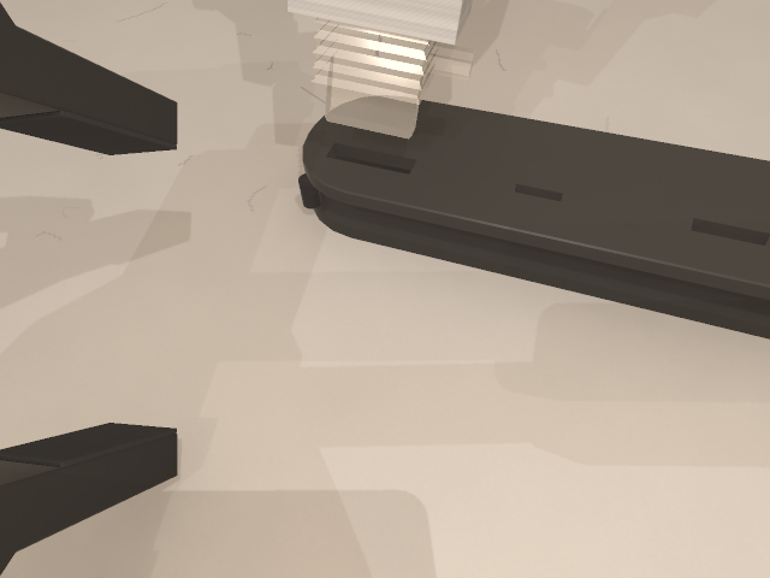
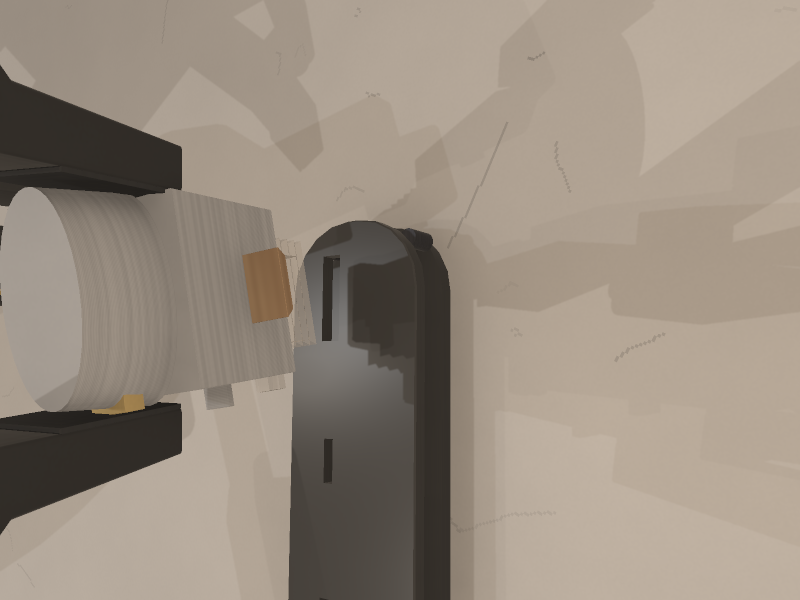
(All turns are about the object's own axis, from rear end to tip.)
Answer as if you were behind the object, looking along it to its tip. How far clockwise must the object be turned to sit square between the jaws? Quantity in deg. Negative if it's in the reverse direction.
+9.9
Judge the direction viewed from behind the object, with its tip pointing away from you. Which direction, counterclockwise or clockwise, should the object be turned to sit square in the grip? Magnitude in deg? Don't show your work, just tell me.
9.9° clockwise
